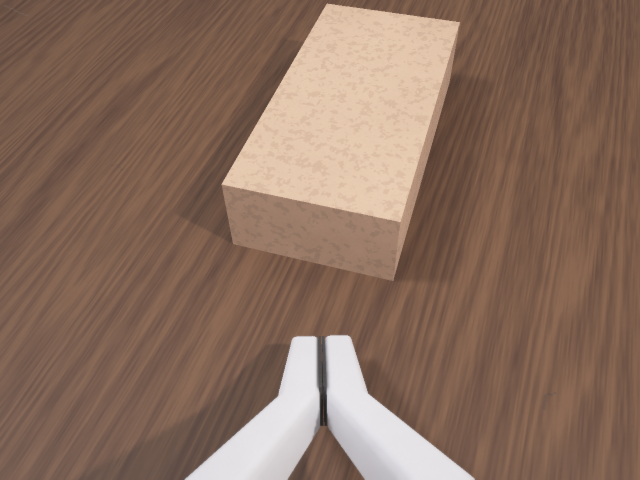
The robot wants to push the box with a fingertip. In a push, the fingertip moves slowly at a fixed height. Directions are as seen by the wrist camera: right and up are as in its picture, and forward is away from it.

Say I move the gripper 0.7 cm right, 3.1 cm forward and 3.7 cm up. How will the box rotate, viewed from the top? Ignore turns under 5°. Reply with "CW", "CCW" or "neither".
neither
